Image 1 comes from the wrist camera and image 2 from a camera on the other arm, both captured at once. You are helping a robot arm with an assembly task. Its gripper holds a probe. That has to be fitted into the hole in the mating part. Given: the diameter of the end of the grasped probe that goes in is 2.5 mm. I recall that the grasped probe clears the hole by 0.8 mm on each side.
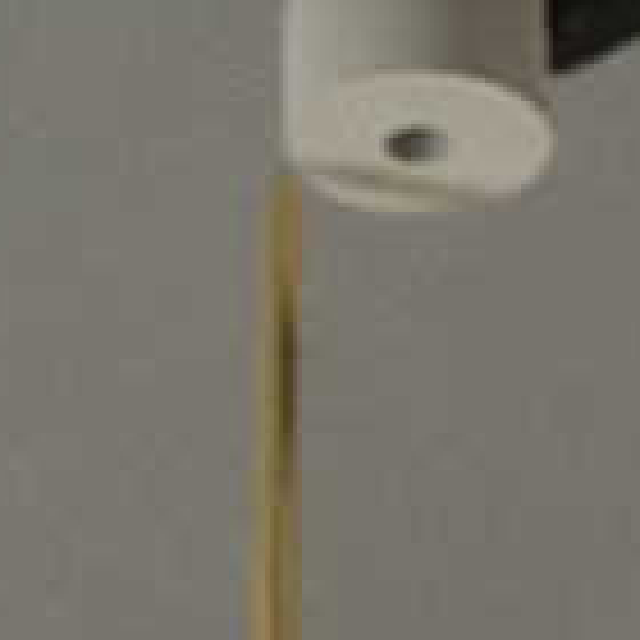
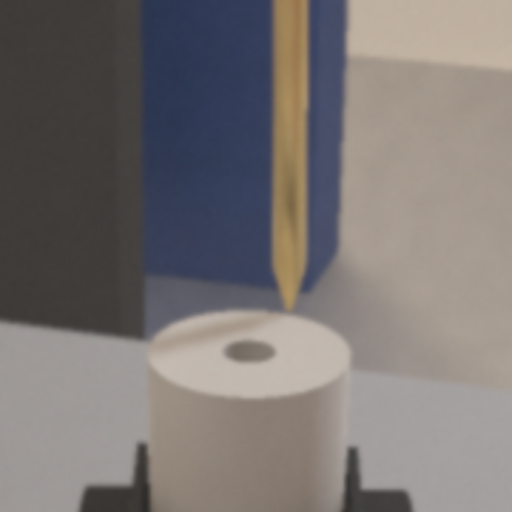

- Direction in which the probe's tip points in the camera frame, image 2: [0.00, 0.92, 0.40]
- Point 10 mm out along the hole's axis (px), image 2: (251, 226)
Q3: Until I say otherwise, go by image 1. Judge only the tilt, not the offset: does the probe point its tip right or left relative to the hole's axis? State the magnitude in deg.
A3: Right, 1°
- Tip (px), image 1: (283, 166)
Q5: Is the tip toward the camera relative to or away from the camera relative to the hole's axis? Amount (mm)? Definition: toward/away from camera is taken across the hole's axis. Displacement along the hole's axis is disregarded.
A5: Away, 2 mm
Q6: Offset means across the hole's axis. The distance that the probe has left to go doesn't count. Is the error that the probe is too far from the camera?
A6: Yes
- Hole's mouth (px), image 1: (418, 145)
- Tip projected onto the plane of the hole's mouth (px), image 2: (289, 312)
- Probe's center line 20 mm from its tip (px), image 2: (290, 65)
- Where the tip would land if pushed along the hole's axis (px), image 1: (283, 163)
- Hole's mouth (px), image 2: (249, 351)
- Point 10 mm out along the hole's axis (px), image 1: (421, 292)
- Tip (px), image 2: (289, 310)
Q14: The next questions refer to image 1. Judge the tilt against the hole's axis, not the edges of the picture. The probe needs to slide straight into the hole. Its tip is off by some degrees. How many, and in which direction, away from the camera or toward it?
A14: 2 degrees, toward the camera.
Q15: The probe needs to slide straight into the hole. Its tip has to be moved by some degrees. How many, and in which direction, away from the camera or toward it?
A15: 2 degrees, away from the camera.
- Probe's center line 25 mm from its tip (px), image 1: (275, 558)
